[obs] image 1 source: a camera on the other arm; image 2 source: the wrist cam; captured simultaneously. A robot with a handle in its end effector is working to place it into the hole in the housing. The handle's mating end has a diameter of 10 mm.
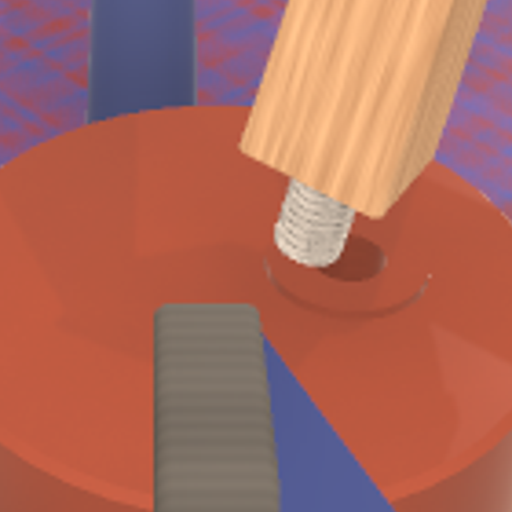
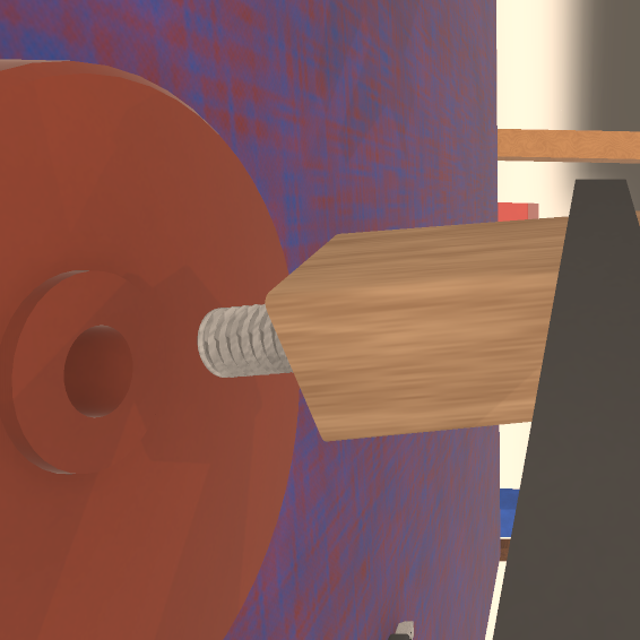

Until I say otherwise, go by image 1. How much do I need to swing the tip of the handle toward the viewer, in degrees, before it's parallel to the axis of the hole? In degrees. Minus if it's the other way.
-2
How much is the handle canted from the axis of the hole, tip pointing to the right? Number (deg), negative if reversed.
-11
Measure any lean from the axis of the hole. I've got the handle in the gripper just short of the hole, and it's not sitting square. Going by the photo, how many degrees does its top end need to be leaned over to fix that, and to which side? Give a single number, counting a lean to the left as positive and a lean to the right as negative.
11°
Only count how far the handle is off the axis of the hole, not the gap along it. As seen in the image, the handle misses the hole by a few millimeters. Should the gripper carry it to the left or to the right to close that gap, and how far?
To the right, 6.0 mm
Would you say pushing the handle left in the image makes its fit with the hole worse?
Yes
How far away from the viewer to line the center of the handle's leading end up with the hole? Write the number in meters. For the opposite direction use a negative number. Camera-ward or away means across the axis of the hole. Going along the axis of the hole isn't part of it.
0.0091
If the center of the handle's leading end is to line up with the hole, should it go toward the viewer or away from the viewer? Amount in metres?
Away, 0.0091 m
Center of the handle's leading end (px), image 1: [306, 244]
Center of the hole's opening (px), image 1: [347, 257]
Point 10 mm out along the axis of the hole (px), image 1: [353, 203]
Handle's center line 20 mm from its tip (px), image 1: [345, 130]
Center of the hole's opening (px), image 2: [100, 371]
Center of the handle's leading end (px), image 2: [222, 342]
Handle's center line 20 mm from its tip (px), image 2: [357, 331]
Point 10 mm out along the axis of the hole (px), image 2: [184, 372]
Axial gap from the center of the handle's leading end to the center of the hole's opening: 0.0088 m
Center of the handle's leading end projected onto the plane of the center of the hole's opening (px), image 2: [157, 342]
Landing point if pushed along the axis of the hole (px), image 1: [302, 292]
